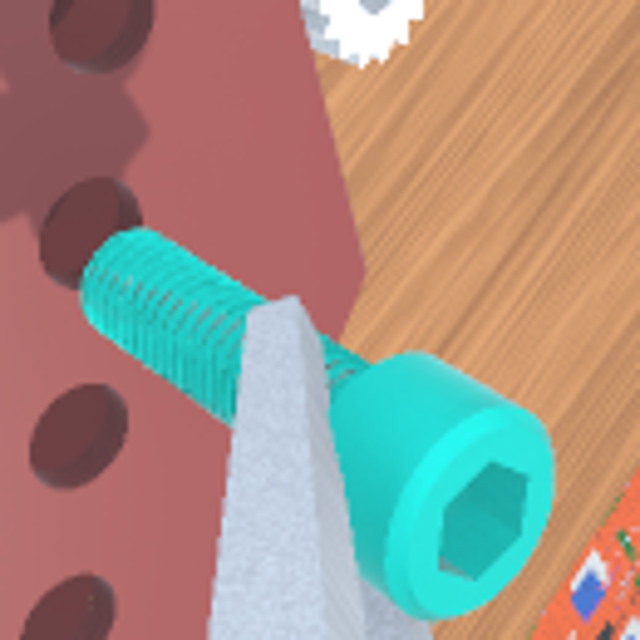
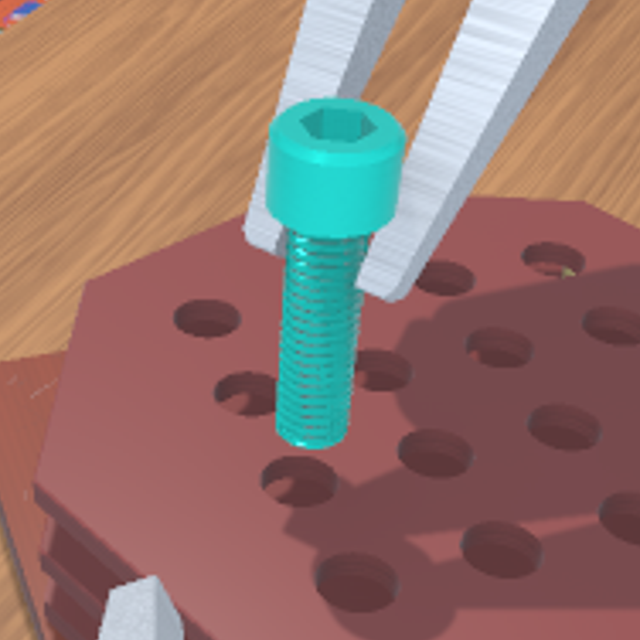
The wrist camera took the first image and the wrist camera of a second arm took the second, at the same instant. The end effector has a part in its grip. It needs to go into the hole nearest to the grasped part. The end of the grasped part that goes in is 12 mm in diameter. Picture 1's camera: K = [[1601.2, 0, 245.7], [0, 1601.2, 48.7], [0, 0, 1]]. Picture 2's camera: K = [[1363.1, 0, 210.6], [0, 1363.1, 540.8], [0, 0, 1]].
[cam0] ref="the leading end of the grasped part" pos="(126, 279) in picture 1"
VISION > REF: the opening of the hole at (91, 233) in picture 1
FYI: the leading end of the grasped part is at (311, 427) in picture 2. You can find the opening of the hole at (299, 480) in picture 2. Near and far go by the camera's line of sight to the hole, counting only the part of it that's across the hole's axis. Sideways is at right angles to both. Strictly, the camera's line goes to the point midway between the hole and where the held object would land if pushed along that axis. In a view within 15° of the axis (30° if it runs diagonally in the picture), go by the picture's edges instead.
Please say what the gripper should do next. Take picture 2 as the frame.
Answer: Move the part 1.1 mm left and 1.8 mm to the near side. Then push it straight in.
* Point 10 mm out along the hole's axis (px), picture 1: (141, 266)
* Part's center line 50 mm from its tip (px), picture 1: (465, 509)
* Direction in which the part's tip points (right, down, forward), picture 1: [-0.60, -0.26, 0.76]
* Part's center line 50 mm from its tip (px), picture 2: (336, 138)
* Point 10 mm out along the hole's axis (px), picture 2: (303, 433)
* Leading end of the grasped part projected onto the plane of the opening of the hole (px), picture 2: (306, 474)
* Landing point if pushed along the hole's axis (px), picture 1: (76, 246)
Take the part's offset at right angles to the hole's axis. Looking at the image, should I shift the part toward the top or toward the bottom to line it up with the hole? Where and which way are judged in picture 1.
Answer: Shift it toward the top of the image.
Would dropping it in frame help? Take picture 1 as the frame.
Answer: No
